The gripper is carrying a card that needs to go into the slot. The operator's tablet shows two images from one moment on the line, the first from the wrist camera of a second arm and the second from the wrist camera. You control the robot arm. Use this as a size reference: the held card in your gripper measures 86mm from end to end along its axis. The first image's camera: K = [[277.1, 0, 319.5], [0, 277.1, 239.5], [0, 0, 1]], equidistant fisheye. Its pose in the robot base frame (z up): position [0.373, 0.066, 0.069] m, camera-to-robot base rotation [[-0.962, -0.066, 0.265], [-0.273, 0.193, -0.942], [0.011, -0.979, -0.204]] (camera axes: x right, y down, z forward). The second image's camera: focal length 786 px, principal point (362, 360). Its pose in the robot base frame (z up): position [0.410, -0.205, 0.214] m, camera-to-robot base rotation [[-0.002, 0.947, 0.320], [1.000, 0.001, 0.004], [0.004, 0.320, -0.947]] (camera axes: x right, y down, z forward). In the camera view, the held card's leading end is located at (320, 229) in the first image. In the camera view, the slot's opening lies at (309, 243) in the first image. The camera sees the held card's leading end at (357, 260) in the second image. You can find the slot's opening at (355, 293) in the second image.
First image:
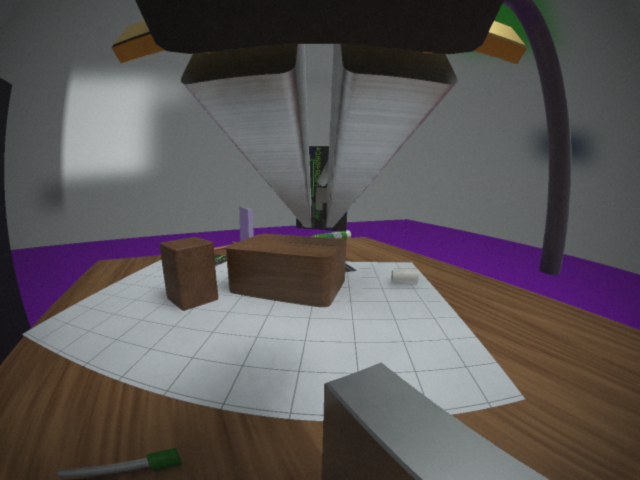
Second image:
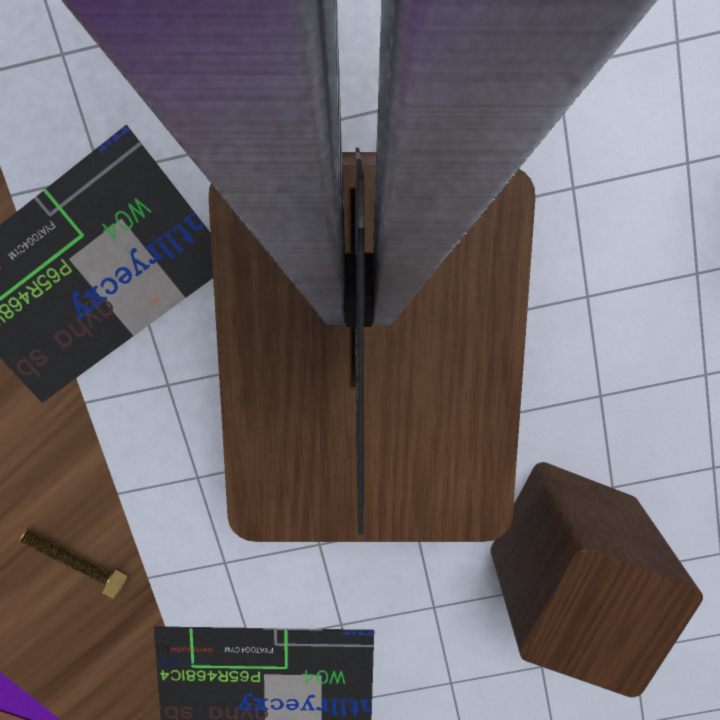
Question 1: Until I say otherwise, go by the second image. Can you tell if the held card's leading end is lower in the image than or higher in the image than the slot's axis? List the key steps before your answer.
Tip at (357, 260), slot at (355, 293)
Gap along the axis ≈ 15.9 mm
Pushed straight in, it lands at (357, 248)
Its miss has a component of 44.8 px up in the image
Scale that way ≈ 3.64 px/mm
Offset = 44.8 / 3.64 = 12.3 mm
=> higher
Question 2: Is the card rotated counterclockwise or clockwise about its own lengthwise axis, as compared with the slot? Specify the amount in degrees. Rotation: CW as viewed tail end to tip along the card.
0°
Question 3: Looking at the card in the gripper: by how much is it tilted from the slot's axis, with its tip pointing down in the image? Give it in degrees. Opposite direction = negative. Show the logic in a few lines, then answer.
Tip at (357, 260)
50 mm back along its center line: (358, 309)
If it were straight, that would be at (356, 312)
The difference has a component of 3.7 px up in the image
At about 5.14 px/mm, that's 3.7 / 5.14 = 0.7 mm
Its tail end leans asin(0.7 / 50) = 1° that way, so its tip points down in the image
=> 1
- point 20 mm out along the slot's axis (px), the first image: (309, 225)
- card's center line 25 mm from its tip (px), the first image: (321, 205)
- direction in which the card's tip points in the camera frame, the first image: [-0.02, 0.98, 0.22]
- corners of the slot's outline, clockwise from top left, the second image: (350, 189), (360, 189), (359, 388), (351, 388)
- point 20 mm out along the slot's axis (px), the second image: (355, 312)
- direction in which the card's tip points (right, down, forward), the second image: [-0.01, -0.31, 0.95]
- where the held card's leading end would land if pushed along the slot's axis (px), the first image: (320, 244)
